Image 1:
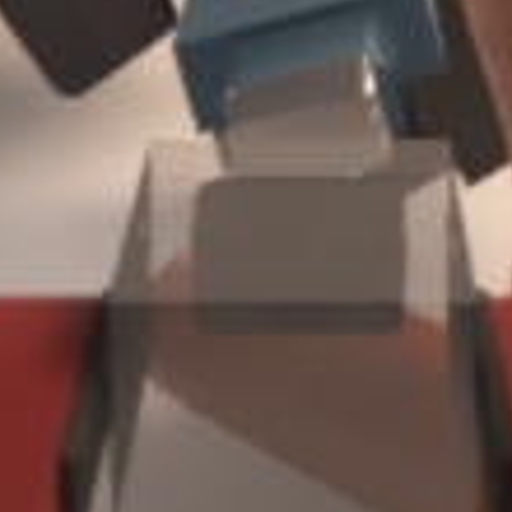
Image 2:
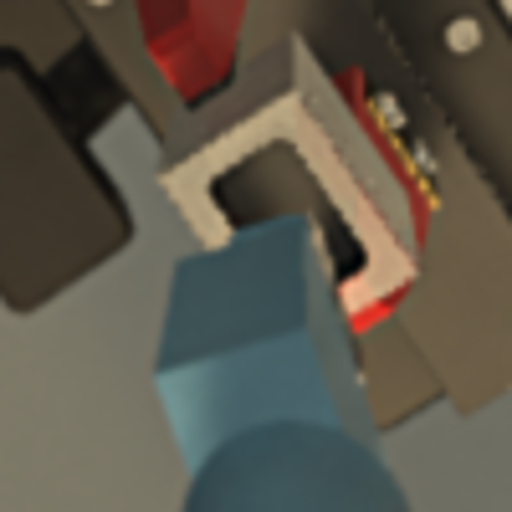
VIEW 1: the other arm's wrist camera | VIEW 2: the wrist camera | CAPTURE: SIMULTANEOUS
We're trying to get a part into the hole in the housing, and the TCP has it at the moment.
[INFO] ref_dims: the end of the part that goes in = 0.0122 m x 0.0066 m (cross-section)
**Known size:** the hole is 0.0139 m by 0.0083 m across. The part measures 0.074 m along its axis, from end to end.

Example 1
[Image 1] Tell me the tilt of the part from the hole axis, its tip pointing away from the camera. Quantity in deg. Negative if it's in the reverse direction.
-0.3

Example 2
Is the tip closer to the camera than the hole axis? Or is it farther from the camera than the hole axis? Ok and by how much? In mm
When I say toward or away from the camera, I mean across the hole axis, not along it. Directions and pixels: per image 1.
0.8 mm farther

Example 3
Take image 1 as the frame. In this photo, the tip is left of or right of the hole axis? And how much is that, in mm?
0.3 mm right

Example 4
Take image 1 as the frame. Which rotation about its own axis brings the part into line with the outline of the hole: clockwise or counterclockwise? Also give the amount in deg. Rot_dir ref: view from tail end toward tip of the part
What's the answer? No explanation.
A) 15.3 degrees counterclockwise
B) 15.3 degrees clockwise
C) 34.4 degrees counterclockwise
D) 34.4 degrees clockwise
A
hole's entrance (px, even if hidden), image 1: x=299, y=238
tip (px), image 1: x=306, y=147
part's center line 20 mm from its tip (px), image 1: x=308, y=64
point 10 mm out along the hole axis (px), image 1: x=301, y=180
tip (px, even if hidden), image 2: x=297, y=293
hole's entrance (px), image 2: x=288, y=224
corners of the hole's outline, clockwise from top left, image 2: x=203, y=185, x=283, y=133, x=373, y=263, x=293, y=313
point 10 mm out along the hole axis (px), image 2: x=287, y=261
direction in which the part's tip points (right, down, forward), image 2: [0.02, -0.18, 0.98]
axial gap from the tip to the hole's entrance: 18.4 mm
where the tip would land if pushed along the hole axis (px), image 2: x=297, y=222
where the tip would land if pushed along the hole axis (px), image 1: x=303, y=249
